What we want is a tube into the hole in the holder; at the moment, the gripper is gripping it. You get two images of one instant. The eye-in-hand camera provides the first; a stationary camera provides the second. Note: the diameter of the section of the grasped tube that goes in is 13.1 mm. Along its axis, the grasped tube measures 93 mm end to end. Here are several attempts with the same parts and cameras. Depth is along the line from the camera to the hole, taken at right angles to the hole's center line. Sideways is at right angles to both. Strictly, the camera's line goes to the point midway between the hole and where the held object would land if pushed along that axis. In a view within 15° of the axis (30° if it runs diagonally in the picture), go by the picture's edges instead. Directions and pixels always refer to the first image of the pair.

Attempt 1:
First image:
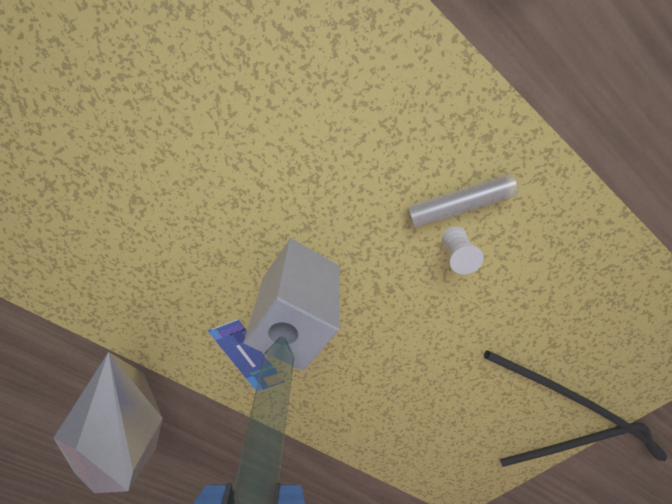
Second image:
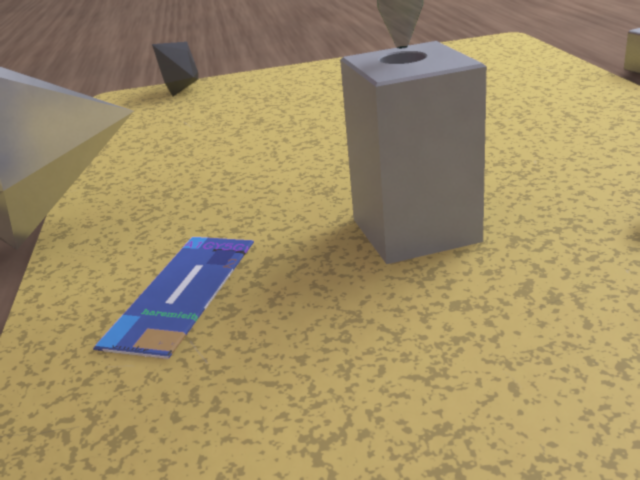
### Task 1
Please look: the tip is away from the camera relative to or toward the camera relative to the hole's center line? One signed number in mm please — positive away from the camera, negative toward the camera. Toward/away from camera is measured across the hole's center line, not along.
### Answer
0.1
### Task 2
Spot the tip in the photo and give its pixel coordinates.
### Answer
(282, 339)

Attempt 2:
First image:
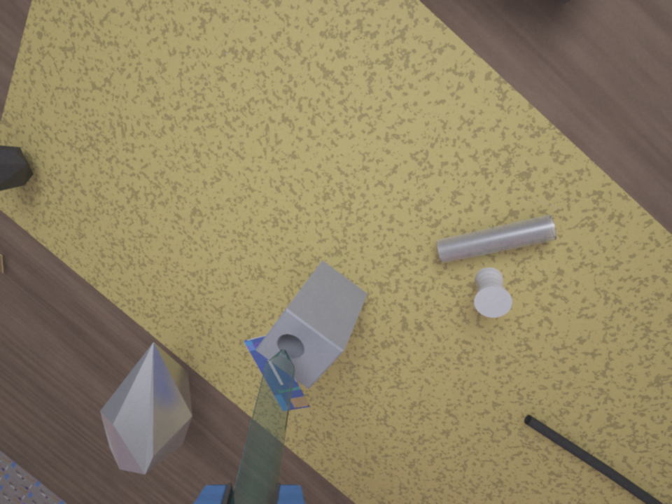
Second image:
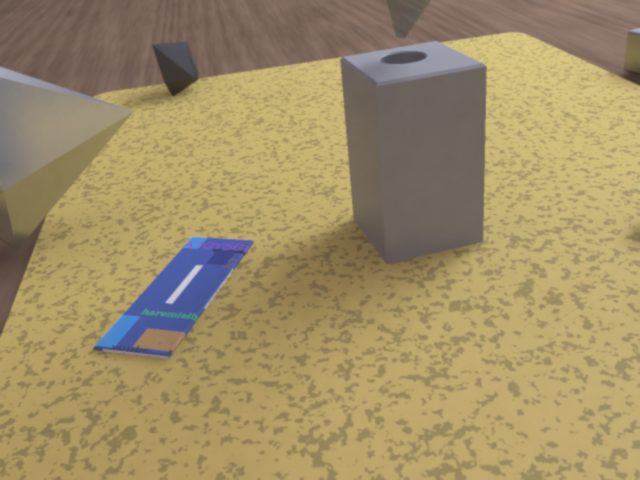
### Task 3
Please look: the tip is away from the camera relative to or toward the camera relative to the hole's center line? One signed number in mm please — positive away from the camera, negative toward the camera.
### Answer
-0.4
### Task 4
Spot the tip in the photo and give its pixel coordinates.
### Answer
(283, 352)
